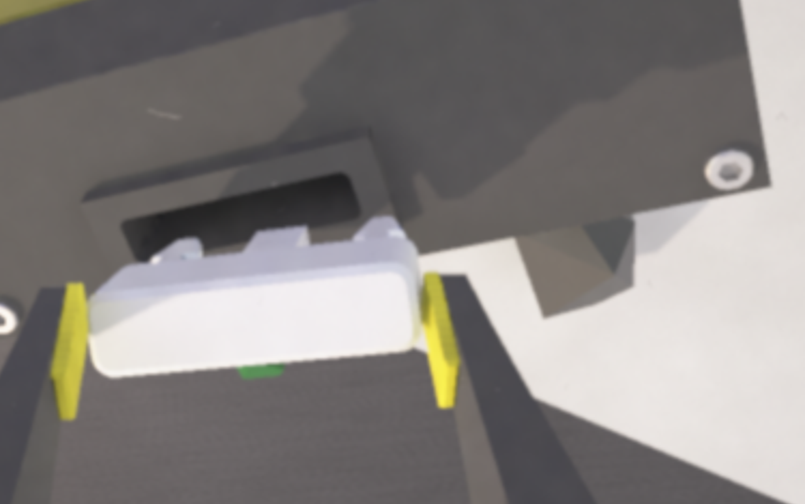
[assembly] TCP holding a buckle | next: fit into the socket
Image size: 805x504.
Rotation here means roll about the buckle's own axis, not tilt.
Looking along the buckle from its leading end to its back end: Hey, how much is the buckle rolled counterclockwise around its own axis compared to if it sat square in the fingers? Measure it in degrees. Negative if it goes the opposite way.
-7

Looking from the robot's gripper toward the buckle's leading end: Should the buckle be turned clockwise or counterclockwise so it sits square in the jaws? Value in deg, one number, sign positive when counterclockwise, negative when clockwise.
-7
